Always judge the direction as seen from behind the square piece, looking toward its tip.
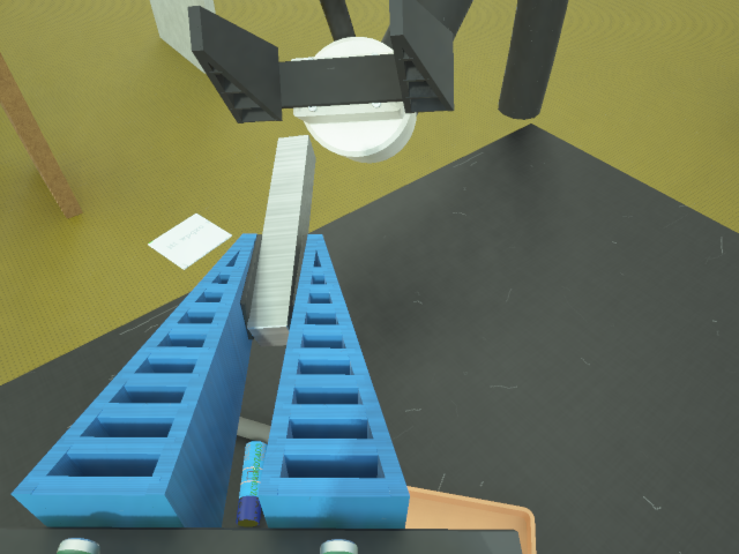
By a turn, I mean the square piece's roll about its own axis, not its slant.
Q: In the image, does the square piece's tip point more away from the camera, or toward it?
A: away
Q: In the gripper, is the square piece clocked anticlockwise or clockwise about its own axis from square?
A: anticlockwise
